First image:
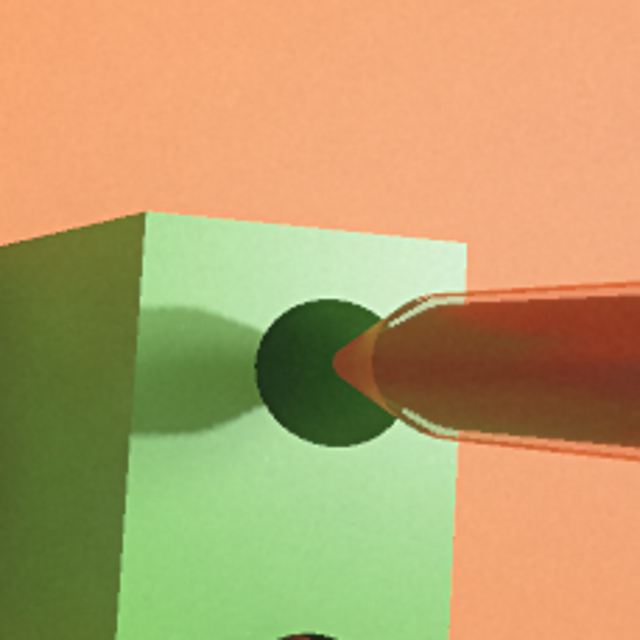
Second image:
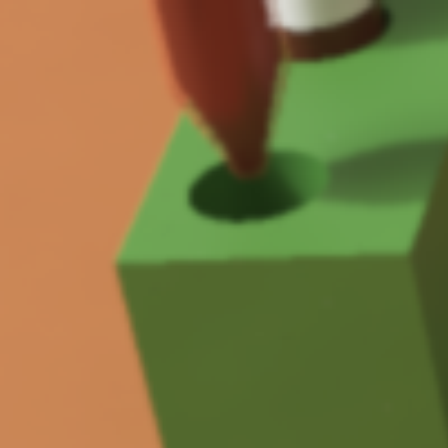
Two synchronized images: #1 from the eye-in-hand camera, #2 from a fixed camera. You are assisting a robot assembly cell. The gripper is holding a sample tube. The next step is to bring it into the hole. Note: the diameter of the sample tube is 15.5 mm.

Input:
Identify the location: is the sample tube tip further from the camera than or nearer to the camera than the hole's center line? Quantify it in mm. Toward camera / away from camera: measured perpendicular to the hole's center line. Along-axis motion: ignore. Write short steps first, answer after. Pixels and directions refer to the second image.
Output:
The second image: tip at (251, 171), hole at (258, 185)
The first image: tip at (350, 363), hole at (332, 372)
Let g be the gap along the axis, d the offset away from the second image's camera, and s the offset to the right in the second image
s ≈ -0.4 mm
In the second image it looks 1.9 mm out along the axis: 0.88 g + 0.48 d = 1.9
In the first image it looks -1.1 mm across the axis (down is positive): 0.97 d + 0.26 s = -1.1
Solving: g = 2.7 mm, d = -1.0 mm
Answer: nearer, 1.0 mm

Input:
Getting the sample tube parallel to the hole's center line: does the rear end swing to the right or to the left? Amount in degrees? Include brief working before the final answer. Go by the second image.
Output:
Tip at (251, 171)
20 mm back along its center line: (217, 29)
If it were straight, that would be at (217, 29)
The difference has a component of 0.2 px to the left
At about 8.21 px/mm, that's 0.2 / 8.21 = 0.0 mm
Its rear end leans asin(0.0 / 20) = 0° that way
Answer: 0 degrees
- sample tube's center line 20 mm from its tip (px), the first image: (502, 367)
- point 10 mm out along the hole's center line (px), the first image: (398, 375)
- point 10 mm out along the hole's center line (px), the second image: (241, 115)
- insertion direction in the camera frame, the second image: [0.09, 0.76, 0.64]
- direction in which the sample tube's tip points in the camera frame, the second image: [0.09, 0.76, 0.64]
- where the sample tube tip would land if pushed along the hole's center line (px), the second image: (256, 190)
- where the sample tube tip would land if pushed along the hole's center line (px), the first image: (333, 363)

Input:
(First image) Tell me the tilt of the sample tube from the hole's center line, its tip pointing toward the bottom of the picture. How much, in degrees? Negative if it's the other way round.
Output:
0
